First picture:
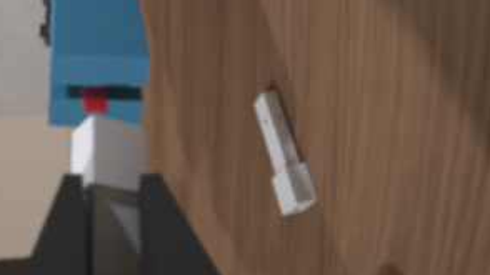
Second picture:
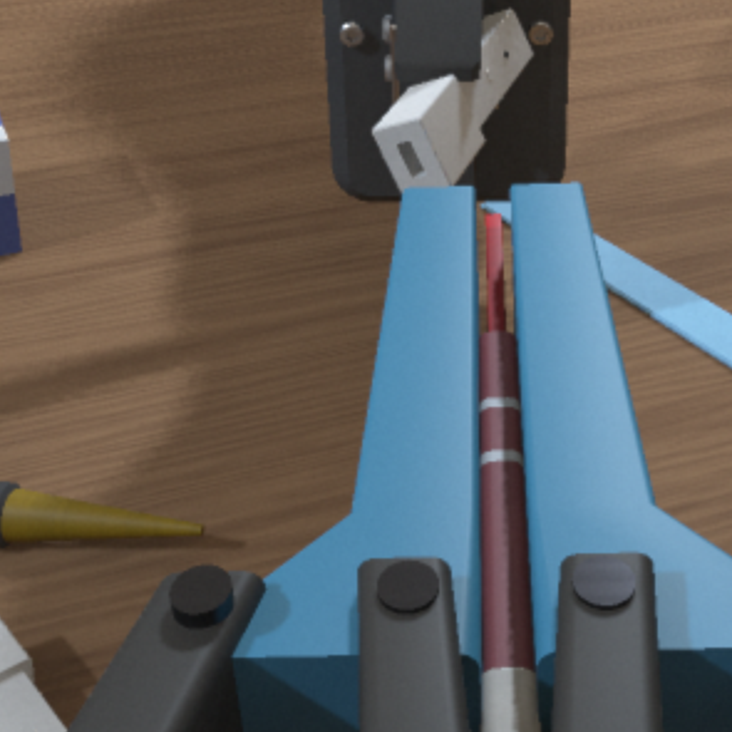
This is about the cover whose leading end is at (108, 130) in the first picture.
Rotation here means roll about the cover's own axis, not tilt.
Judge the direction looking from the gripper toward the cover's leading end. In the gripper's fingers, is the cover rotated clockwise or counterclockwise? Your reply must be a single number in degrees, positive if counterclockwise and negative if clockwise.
-25
